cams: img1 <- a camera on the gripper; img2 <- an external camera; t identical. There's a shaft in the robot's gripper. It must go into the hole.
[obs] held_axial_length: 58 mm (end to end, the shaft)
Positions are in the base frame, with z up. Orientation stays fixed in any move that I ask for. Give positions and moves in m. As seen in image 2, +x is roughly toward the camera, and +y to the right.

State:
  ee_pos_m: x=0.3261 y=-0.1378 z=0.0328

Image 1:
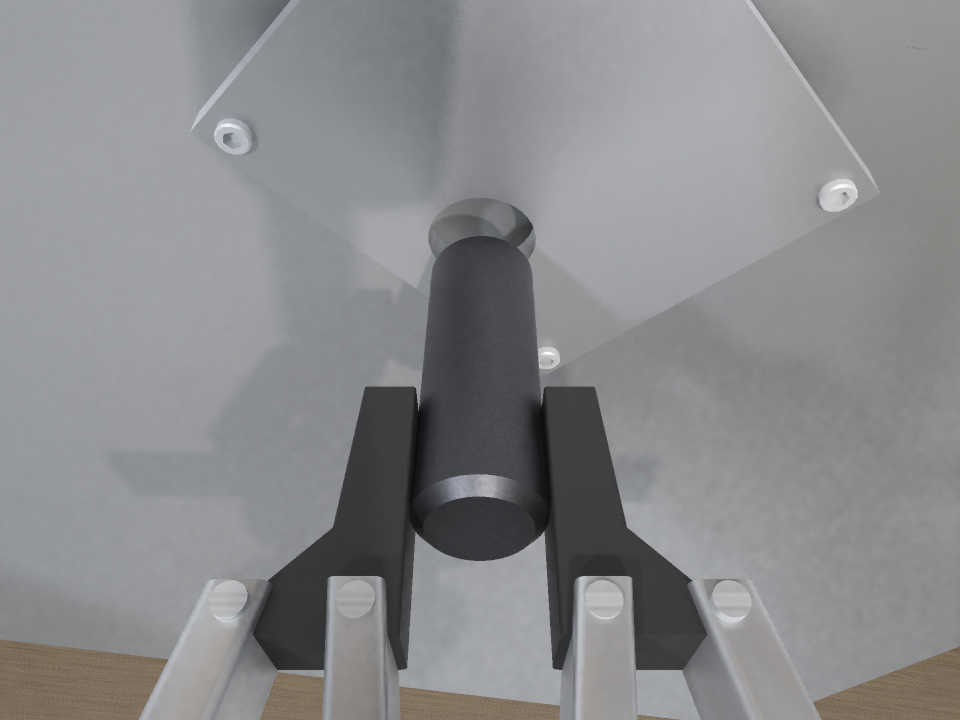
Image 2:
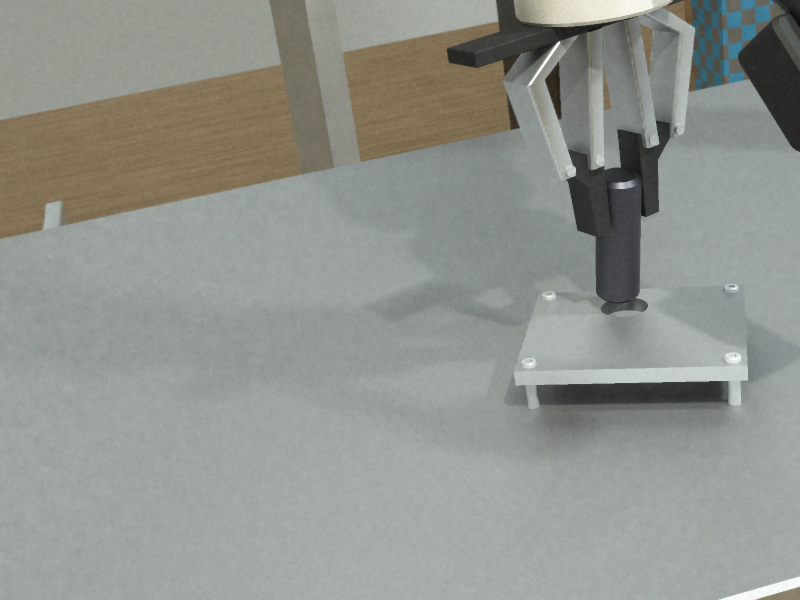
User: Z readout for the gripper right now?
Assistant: 0.0328
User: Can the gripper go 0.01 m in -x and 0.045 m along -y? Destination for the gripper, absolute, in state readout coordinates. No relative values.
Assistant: x=0.3161 y=-0.1828 z=0.0328
